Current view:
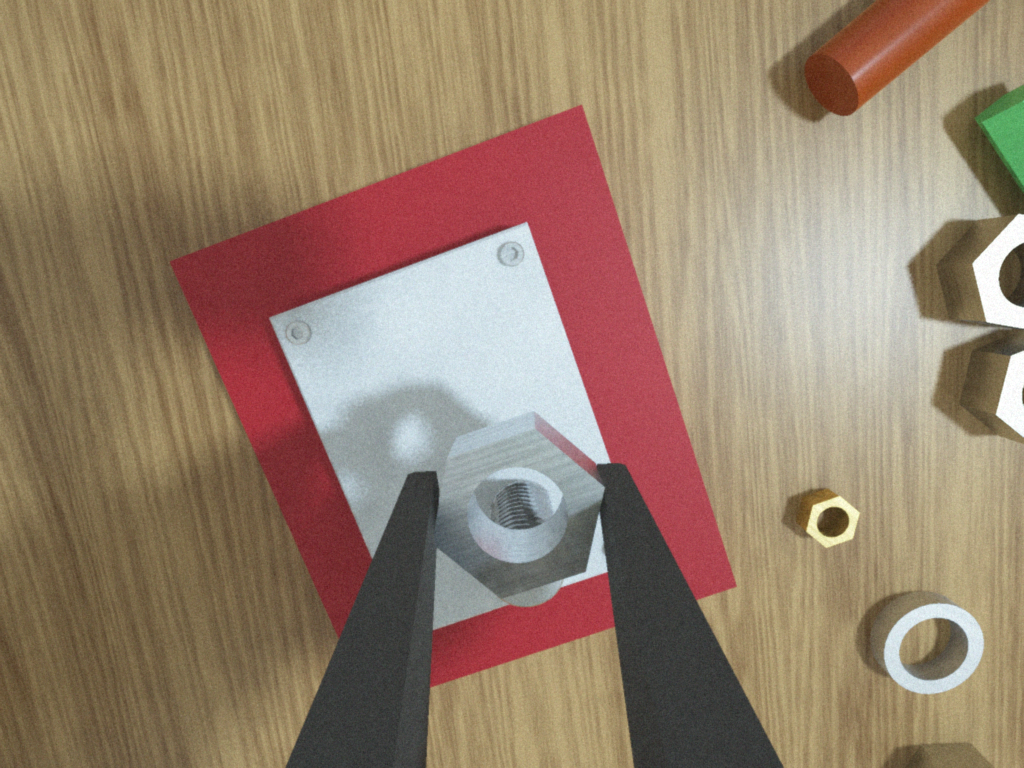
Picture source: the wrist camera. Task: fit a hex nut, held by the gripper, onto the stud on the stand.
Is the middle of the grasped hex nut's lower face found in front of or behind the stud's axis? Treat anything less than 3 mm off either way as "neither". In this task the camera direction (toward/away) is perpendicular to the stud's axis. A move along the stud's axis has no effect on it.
In front
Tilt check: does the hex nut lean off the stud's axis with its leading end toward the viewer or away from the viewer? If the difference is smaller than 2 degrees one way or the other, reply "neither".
neither
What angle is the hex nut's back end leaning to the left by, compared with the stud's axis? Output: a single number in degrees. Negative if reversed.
1
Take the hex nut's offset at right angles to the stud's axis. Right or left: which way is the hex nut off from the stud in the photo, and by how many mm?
Left, 1 mm
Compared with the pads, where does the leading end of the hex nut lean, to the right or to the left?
Right
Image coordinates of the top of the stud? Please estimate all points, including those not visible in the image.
[525, 571]
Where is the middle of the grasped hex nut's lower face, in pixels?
[518, 487]
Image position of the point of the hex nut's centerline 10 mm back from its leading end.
[517, 507]
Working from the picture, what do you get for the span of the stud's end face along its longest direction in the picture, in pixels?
76 px
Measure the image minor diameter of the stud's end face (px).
71 px
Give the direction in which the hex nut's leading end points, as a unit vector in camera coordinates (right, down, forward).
[0.02, -0.17, 0.98]
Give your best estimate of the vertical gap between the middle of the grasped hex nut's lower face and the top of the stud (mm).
1 mm
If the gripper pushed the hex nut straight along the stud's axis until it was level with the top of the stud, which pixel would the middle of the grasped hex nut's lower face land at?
[518, 485]
